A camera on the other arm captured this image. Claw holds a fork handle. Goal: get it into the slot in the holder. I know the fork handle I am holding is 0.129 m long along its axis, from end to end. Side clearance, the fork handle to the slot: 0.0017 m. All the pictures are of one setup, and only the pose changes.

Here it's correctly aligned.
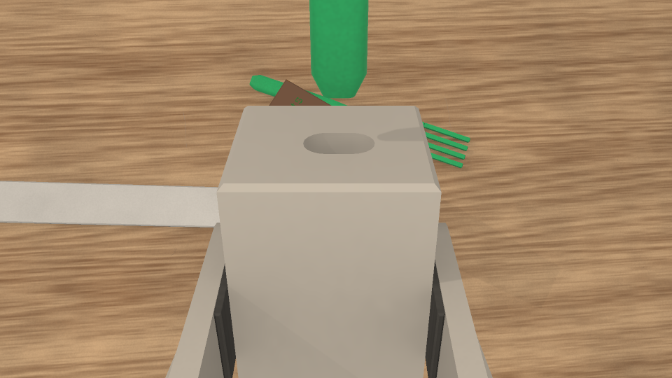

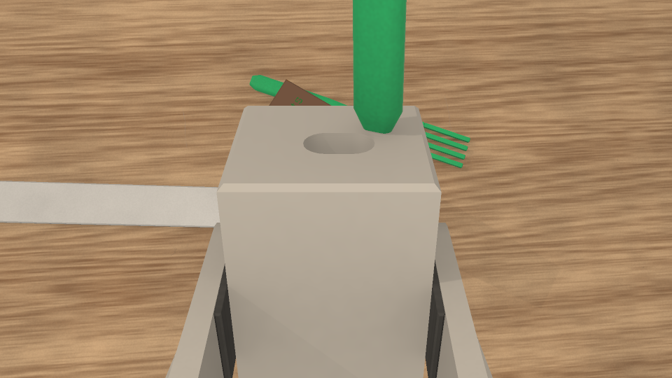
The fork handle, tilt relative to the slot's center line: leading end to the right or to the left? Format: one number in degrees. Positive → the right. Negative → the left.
+1

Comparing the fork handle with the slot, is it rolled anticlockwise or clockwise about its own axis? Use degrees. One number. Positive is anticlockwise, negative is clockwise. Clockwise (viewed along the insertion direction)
-28

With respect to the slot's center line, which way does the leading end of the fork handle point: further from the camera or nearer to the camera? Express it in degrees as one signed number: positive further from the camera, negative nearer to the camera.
0

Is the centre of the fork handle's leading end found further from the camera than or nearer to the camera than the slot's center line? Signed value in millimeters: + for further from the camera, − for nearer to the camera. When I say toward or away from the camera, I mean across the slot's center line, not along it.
+5.8

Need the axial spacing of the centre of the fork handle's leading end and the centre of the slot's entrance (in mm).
0.2

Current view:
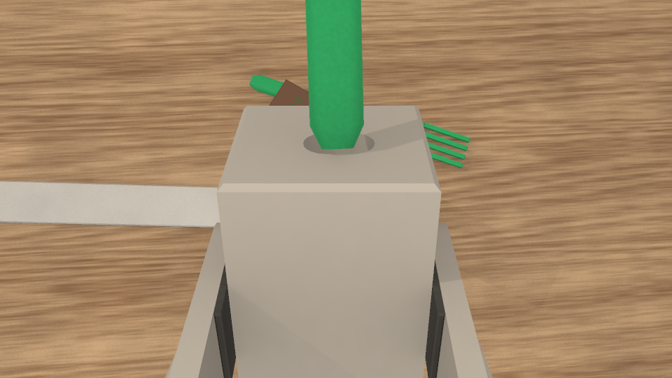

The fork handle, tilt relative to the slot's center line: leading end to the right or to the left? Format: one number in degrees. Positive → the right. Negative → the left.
+2

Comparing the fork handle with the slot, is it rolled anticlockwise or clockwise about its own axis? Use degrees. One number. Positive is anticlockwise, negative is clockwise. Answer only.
+8

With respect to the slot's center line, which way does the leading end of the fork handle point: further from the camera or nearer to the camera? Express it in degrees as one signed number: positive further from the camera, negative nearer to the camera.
-22

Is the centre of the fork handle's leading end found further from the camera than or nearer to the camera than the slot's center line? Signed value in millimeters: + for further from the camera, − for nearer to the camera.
-3.5

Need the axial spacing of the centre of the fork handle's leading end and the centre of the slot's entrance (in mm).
0.7

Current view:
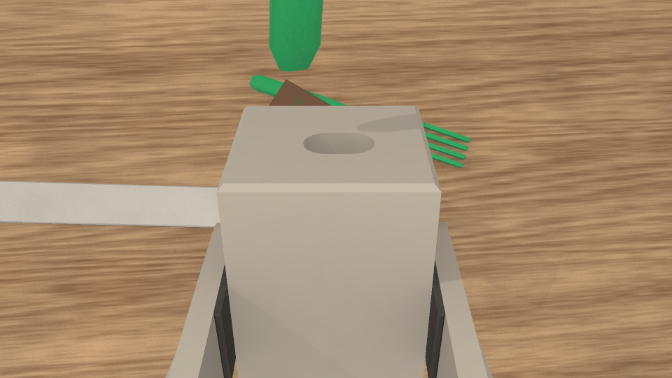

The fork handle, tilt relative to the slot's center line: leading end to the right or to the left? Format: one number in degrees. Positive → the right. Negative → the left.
-4

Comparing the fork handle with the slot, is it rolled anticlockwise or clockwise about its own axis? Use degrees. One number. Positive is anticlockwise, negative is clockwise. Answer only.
+34

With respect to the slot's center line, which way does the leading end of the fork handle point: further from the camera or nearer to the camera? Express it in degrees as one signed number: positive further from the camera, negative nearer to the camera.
0

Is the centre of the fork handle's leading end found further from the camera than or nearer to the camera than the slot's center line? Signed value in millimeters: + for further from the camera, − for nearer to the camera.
+4.2

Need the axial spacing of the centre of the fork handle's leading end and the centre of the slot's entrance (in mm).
12.8

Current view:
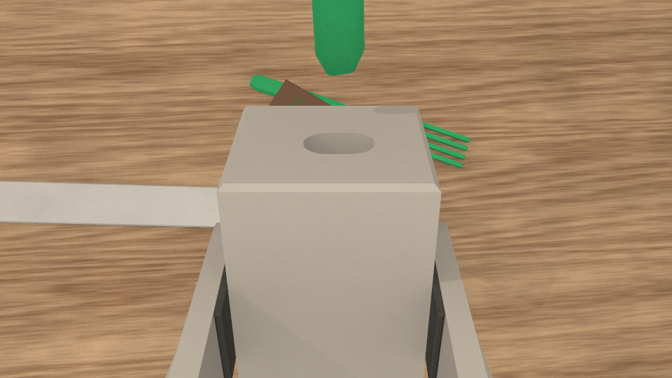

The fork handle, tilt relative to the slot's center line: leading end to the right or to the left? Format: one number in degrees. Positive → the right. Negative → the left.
+2

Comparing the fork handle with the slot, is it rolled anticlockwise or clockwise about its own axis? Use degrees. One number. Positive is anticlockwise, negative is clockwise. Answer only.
+17

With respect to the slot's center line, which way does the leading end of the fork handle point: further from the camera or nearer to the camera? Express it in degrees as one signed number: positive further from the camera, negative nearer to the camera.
+5

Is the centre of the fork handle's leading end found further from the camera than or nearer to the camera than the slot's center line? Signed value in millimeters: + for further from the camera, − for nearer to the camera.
+12.9

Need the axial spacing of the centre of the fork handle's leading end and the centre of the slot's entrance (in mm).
8.9

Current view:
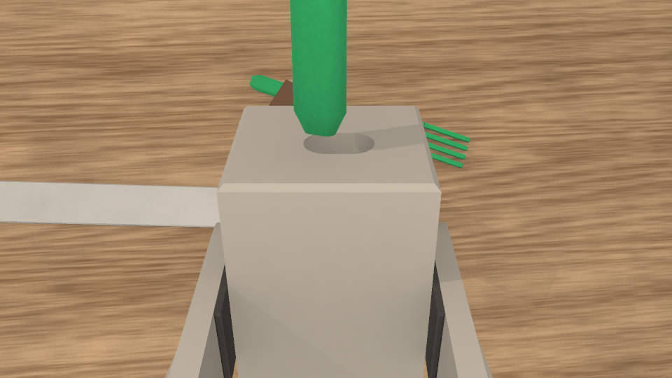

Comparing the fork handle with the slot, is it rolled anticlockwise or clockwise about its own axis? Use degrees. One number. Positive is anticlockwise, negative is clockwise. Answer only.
-21

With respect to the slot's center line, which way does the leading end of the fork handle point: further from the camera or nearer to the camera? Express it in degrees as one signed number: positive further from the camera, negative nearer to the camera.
-4

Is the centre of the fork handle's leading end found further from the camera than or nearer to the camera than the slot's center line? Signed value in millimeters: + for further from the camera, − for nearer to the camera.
-1.5

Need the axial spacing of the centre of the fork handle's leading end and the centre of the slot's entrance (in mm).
2.9

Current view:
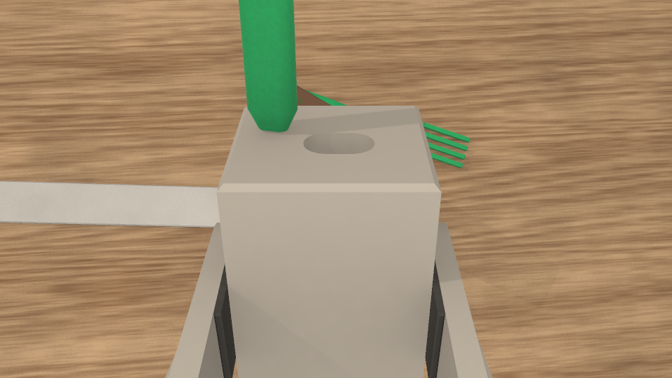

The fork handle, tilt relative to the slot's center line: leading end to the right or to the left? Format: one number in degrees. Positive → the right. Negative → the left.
0

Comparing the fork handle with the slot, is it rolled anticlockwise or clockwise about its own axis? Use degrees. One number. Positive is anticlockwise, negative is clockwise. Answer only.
-14

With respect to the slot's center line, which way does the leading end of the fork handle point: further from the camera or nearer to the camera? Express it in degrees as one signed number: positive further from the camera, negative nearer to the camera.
0

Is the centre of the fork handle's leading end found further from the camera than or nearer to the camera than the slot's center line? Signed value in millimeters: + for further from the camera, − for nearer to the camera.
+6.0

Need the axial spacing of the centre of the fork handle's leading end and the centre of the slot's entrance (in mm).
0.5

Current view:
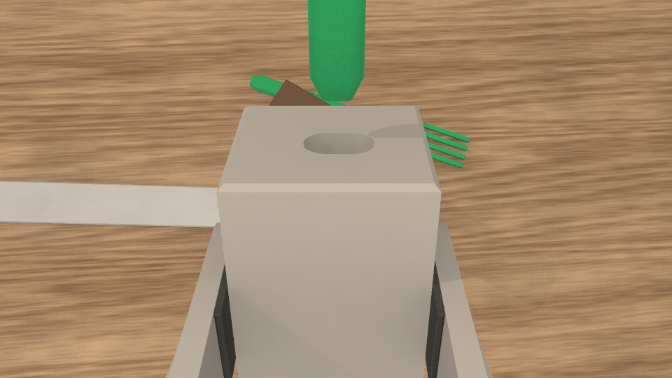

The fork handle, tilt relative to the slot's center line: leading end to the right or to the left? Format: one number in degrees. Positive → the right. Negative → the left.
0

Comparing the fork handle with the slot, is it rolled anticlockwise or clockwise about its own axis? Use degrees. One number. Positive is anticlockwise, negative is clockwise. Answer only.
0

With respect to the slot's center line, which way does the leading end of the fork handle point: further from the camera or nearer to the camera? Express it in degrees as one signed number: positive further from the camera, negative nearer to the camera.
0

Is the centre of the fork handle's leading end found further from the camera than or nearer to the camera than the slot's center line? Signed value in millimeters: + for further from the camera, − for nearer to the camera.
+1.6

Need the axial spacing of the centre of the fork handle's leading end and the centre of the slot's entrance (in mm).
8.1
